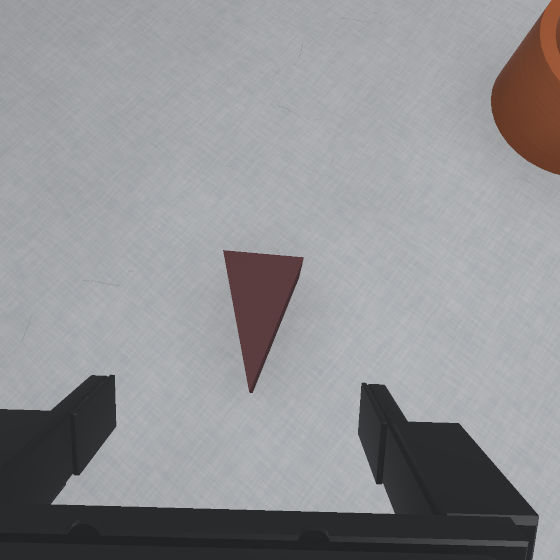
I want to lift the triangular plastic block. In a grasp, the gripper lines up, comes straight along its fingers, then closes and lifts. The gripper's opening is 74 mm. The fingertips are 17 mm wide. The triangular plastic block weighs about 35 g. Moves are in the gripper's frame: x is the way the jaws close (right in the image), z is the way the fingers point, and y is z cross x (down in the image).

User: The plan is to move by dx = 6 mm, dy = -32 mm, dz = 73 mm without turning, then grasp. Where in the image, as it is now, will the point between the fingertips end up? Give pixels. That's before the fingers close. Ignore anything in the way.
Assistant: [267, 269]

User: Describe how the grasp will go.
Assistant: It's held firmly, and lifts cleanly.
